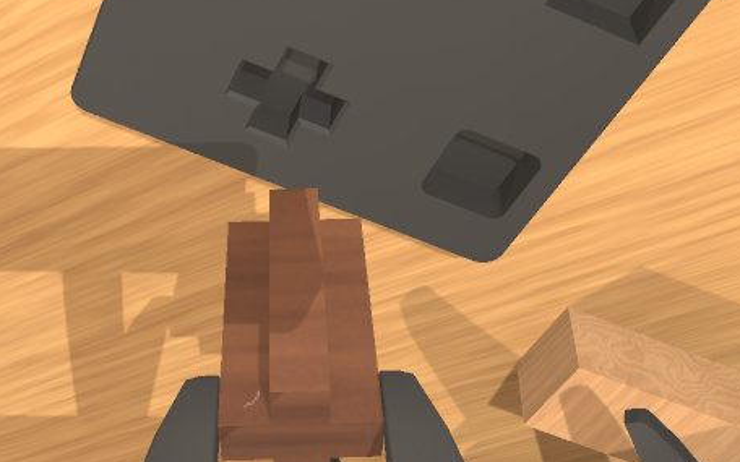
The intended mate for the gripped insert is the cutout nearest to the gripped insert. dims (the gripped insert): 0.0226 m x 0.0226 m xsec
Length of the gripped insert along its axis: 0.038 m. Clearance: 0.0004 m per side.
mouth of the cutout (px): (287, 98)
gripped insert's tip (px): (295, 236)
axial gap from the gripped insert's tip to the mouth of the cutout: 43 mm
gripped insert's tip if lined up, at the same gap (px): (261, 248)
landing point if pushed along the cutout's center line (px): (315, 87)
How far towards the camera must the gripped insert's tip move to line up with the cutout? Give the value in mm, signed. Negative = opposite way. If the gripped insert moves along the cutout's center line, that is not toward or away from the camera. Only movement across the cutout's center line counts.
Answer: -4
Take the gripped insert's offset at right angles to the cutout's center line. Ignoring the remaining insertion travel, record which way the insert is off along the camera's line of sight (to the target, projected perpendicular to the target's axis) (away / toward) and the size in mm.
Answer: Toward, 4 mm
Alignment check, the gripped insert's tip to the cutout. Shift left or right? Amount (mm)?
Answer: 6 mm left
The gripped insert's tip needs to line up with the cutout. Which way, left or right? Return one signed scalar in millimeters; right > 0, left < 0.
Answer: -6
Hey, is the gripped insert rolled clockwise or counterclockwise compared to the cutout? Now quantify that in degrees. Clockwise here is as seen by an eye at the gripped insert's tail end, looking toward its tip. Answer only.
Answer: 24.1° counterclockwise
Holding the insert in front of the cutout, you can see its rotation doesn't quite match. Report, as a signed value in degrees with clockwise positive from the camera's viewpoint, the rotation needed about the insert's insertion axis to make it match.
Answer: +24.1 degrees
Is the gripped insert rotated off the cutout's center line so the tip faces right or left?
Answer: left
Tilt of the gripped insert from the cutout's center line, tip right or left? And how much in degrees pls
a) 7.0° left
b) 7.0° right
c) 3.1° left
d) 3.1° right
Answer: a
